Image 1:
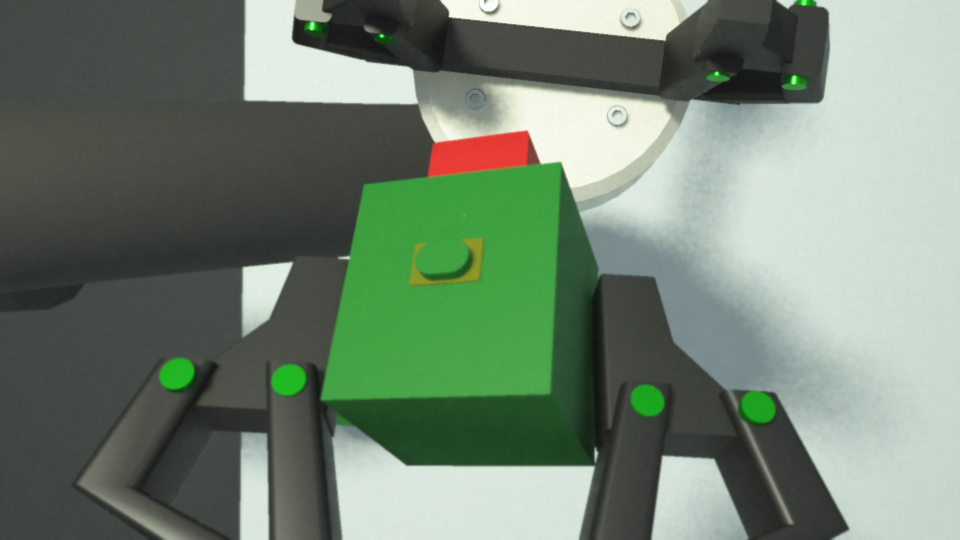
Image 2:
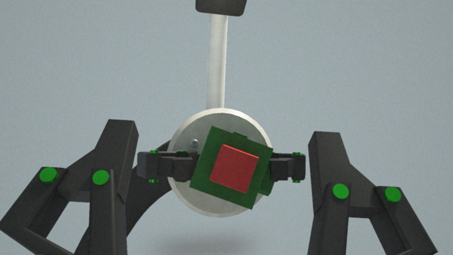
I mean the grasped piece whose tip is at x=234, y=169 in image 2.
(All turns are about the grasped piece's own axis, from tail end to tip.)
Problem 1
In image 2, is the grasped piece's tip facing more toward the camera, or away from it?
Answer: Toward
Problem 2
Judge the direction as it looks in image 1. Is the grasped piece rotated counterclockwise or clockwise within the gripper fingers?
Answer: Counterclockwise
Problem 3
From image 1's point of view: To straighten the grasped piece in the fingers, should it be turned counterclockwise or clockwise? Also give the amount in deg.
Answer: 19.4° clockwise
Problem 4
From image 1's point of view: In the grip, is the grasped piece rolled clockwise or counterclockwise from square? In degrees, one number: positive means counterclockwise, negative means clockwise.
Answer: 19.4
